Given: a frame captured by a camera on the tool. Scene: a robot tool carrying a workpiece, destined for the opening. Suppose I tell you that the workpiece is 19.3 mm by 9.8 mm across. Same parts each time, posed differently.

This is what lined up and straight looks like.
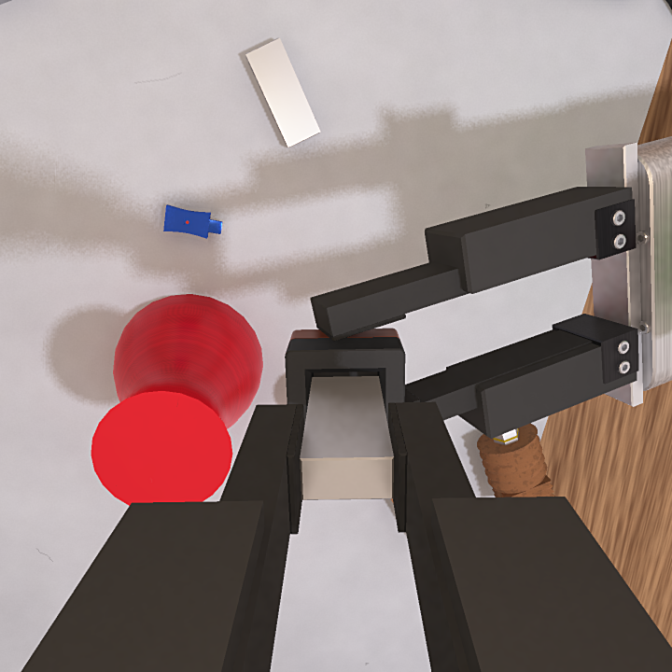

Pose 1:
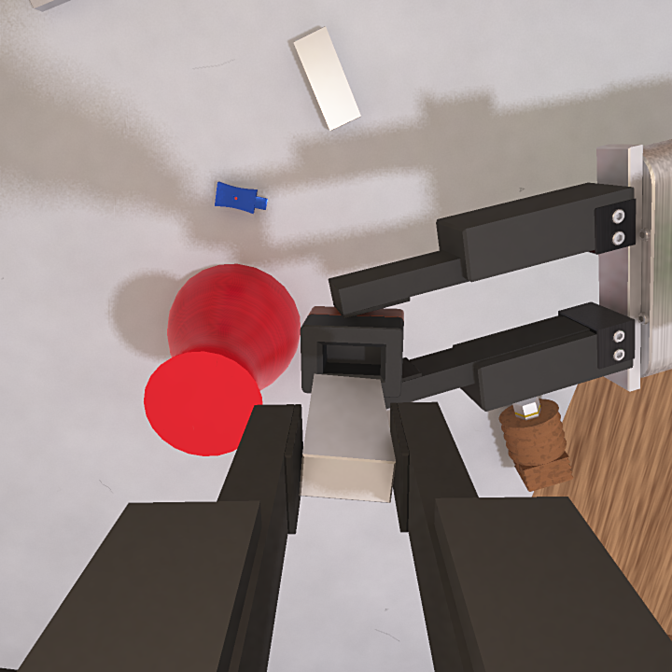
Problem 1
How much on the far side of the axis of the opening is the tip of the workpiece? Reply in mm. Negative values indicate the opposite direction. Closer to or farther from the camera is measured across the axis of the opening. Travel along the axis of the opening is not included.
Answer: -2.1
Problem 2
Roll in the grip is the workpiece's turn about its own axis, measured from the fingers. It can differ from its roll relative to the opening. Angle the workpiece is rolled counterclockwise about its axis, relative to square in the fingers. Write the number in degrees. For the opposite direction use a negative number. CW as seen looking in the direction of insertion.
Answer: -6.2
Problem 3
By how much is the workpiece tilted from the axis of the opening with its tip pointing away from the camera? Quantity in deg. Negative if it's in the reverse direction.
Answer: 5.0
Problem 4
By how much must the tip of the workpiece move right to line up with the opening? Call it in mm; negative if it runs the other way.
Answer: -0.7

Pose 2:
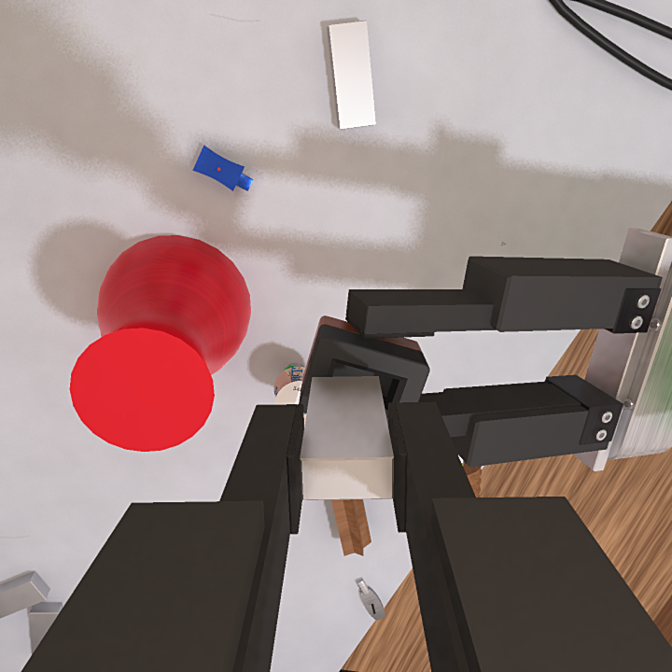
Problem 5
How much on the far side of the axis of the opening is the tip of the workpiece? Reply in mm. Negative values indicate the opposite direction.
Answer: -1.6
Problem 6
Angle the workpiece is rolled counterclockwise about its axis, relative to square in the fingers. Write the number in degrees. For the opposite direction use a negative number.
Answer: 0.0
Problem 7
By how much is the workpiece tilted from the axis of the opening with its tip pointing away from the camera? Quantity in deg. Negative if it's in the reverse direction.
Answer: 1.8
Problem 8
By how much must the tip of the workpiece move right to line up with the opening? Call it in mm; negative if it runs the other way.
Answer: 5.4

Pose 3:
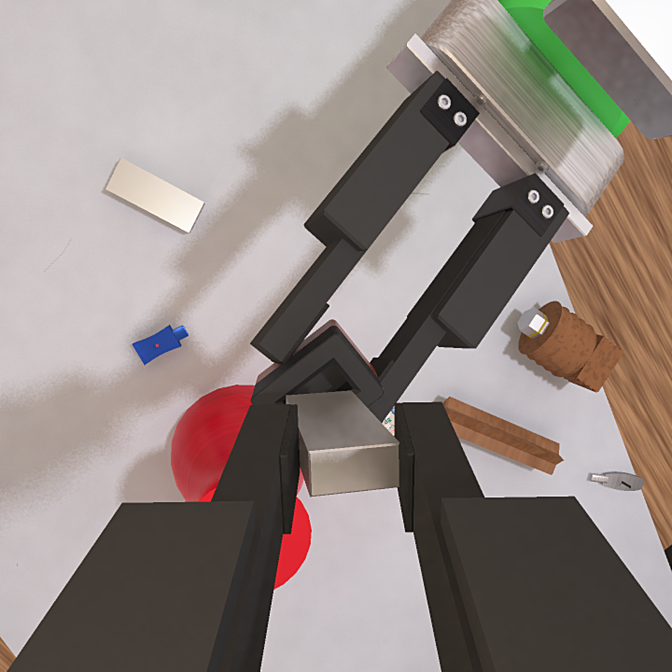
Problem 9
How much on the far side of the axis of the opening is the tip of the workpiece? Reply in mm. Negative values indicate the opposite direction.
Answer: 0.0
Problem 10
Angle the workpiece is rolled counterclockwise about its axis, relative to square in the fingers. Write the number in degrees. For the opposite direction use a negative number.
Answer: 0.8
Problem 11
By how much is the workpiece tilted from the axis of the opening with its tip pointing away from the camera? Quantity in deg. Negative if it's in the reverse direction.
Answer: 5.2
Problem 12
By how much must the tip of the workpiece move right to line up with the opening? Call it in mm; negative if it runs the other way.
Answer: -0.3

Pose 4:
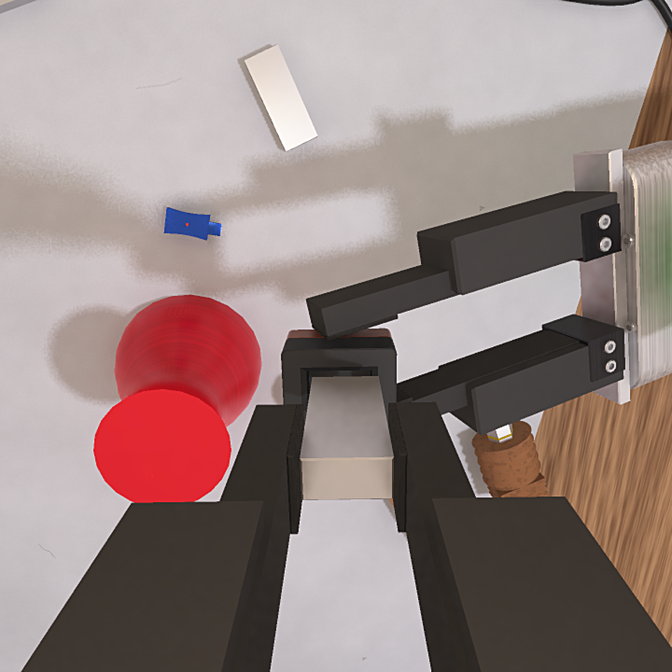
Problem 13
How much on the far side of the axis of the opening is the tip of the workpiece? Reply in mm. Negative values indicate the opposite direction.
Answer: -1.6
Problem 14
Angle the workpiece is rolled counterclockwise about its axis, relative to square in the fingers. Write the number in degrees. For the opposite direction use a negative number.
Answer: 0.0
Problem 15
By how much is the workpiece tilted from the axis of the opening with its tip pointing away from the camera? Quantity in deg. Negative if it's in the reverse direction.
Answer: 0.0
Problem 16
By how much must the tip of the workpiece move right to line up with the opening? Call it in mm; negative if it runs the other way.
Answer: -1.8

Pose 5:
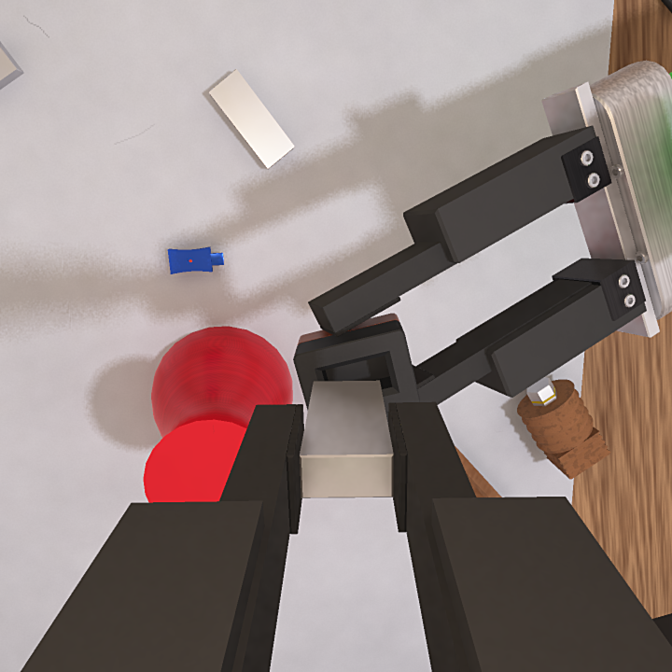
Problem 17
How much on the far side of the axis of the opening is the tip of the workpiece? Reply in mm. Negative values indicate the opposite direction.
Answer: 1.7
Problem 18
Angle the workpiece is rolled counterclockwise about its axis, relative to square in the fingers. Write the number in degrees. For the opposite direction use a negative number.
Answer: 0.0
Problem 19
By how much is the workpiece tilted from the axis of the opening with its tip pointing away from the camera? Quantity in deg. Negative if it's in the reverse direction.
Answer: 1.5
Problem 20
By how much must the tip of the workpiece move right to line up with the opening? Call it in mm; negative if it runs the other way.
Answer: 3.3

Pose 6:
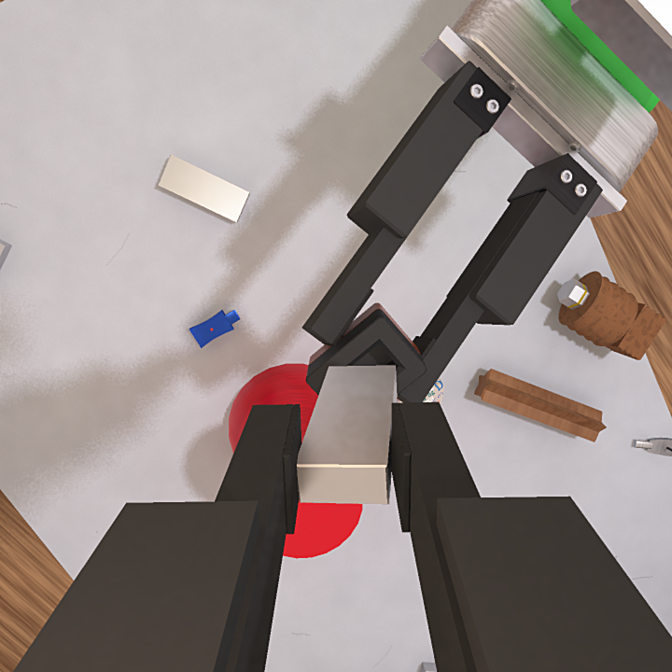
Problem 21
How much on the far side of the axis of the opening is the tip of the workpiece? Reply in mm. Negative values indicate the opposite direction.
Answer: -8.2
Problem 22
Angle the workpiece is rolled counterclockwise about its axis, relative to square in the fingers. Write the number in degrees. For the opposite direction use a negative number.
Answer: 3.3
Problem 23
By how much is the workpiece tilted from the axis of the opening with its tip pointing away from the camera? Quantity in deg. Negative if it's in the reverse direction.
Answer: -5.1
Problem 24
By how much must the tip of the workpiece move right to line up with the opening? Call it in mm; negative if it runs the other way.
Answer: 1.1

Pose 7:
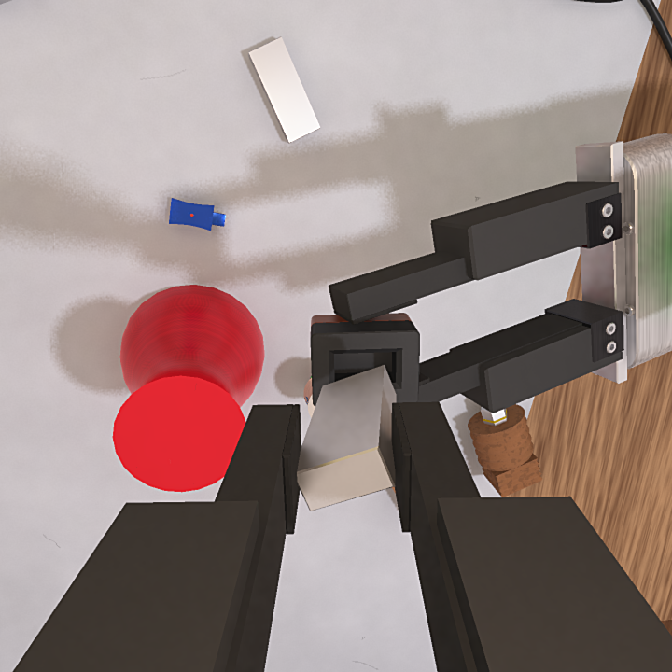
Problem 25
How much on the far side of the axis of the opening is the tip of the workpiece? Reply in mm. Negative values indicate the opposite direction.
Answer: -0.7
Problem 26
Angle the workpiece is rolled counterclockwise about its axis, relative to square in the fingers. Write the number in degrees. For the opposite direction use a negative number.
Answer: 21.0
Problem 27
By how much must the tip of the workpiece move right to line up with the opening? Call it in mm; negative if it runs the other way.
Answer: 3.2
